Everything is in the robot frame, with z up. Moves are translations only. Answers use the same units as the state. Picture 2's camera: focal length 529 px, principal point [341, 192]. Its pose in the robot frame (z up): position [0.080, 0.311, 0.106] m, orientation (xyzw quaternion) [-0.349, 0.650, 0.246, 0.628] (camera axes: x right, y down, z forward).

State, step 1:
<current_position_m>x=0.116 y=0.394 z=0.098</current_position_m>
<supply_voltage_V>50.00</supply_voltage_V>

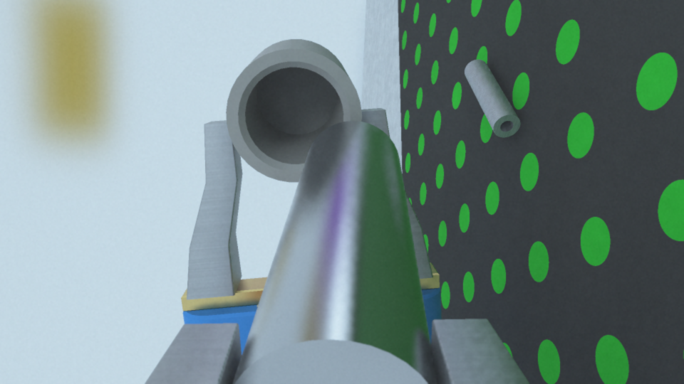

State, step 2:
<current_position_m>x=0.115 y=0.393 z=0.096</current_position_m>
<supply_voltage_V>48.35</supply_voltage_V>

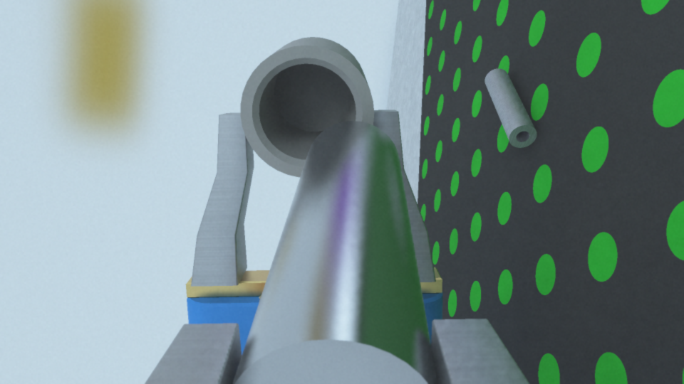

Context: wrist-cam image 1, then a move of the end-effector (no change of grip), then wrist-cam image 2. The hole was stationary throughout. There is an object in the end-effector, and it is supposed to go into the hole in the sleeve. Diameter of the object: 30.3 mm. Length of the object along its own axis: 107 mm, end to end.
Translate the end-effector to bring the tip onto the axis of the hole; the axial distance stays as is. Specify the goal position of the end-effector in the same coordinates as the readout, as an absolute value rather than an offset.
x=0.123 y=0.382 z=0.113
